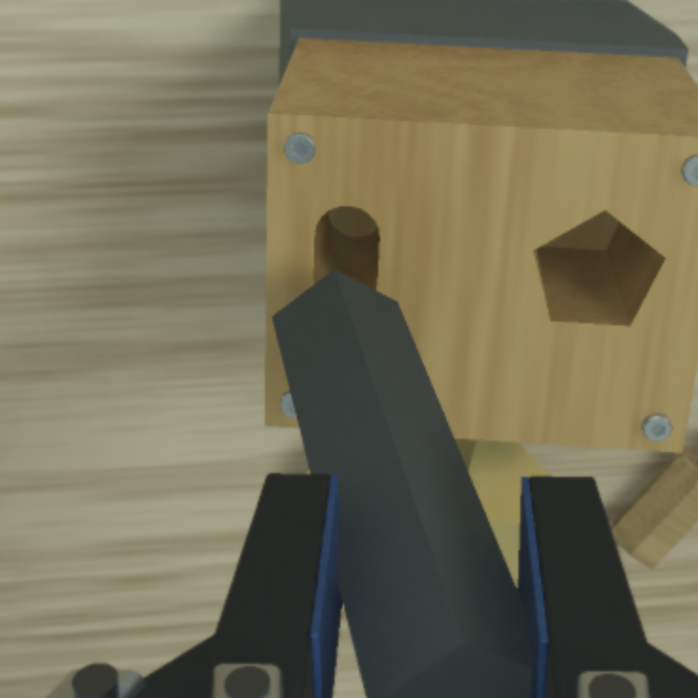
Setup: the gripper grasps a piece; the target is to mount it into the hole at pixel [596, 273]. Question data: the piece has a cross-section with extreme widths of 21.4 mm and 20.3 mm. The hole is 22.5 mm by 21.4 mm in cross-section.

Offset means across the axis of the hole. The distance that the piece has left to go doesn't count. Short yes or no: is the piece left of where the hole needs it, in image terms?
Yes
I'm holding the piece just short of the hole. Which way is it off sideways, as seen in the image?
Left.
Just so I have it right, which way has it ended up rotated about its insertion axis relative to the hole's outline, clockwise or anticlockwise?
Anticlockwise
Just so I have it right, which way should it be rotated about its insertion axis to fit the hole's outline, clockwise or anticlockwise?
Clockwise
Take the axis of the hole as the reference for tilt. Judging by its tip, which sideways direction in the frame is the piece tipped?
Left
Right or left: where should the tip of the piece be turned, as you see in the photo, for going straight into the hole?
right
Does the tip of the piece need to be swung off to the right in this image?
Yes.
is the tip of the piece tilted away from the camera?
no
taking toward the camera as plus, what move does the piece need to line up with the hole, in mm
+2.1 mm
